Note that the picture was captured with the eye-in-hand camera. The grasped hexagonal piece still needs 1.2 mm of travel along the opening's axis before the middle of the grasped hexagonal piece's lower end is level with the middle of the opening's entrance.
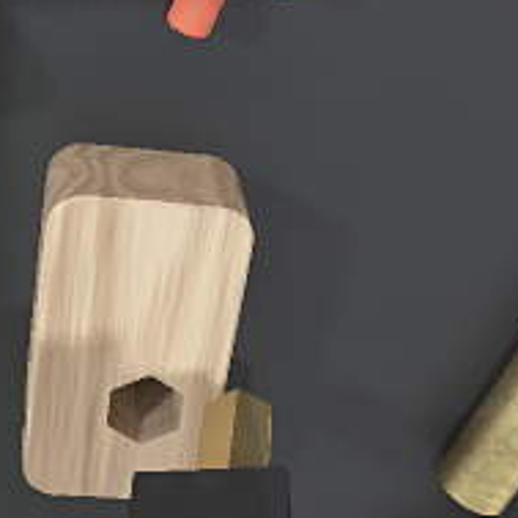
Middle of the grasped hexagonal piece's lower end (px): (238, 420)
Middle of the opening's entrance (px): (145, 410)
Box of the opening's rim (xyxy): [106, 376, 183, 442]
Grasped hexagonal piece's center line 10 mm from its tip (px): (233, 458)
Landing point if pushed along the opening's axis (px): (237, 415)
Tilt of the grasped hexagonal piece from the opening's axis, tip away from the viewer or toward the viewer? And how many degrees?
Away, 3°
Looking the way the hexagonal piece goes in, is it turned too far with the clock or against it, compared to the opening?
Against it
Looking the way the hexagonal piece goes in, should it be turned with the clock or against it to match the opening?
With it
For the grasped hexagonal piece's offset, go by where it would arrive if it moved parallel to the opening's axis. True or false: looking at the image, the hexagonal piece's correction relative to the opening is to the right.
False
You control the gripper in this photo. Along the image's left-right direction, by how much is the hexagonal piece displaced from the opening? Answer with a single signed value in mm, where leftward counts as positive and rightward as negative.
-14.0 mm
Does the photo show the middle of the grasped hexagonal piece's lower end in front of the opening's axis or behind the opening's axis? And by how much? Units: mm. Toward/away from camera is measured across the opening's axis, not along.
Behind, 3.8 mm
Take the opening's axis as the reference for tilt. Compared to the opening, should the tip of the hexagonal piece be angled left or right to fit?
Left.
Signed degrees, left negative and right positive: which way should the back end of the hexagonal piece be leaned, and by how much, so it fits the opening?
+11°
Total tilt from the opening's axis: 11°
